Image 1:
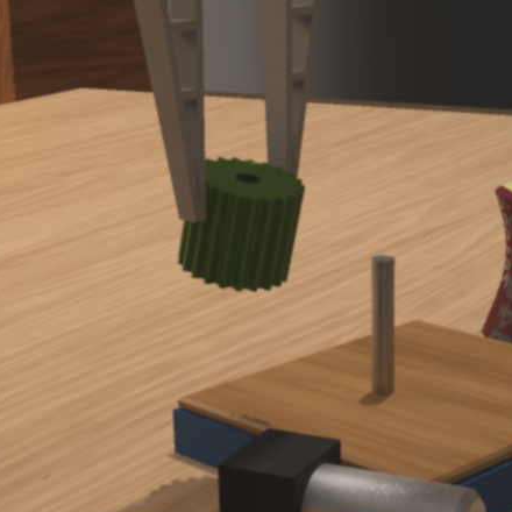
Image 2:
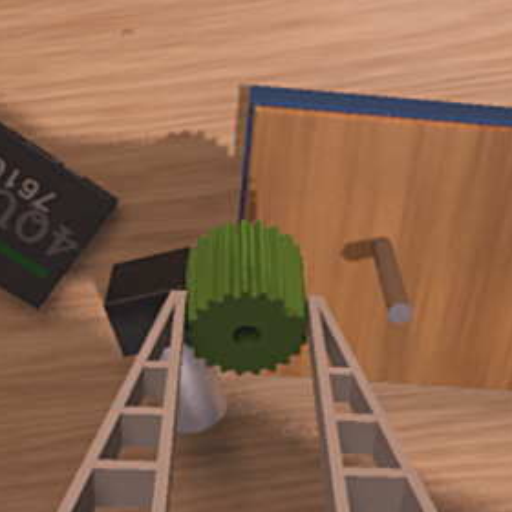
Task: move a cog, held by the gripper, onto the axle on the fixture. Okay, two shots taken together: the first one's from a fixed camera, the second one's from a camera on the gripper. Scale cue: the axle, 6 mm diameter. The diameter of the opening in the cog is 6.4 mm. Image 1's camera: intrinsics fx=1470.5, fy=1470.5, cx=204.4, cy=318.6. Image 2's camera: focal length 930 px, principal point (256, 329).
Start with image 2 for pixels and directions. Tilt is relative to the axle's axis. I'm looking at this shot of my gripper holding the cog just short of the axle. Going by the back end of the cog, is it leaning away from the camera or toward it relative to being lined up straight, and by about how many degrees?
Away from the camera, 14°

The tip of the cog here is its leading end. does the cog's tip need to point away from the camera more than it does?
yes

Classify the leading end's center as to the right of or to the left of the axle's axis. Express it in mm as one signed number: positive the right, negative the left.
-35.5

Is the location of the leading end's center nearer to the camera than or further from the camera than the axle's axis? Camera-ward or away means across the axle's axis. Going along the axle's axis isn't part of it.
Nearer

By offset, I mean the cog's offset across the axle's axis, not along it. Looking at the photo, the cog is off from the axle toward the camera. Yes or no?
Yes
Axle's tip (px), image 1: (383, 258)
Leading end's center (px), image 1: (232, 267)
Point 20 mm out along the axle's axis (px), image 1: (382, 181)
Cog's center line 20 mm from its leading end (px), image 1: (246, 191)
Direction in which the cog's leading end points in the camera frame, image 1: [-0.15, 0.89, 0.44]
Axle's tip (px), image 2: (400, 313)
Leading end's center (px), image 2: (245, 263)
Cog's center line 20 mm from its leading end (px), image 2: (246, 324)
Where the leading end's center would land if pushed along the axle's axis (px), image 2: (244, 256)
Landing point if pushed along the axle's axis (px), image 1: (233, 281)

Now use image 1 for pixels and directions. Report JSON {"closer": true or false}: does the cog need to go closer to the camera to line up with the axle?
{"closer": false}
